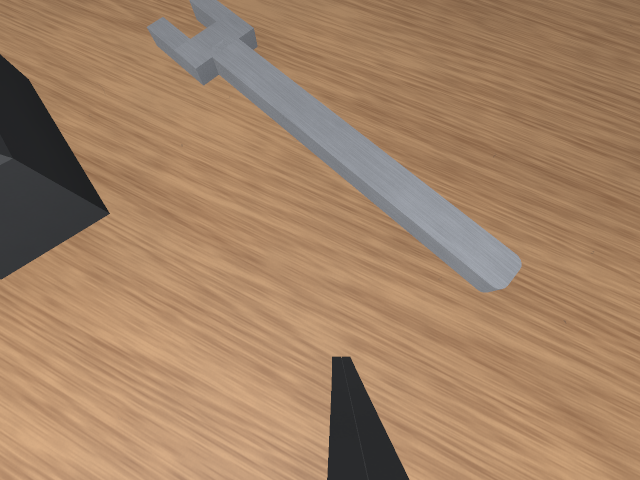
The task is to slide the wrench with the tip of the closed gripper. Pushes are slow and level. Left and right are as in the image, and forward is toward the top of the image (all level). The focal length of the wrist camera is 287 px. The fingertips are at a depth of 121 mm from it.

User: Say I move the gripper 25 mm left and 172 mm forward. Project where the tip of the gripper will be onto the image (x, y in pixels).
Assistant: [293, 61]

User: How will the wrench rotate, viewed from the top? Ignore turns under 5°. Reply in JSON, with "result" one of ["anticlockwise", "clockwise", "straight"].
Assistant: {"result": "straight"}
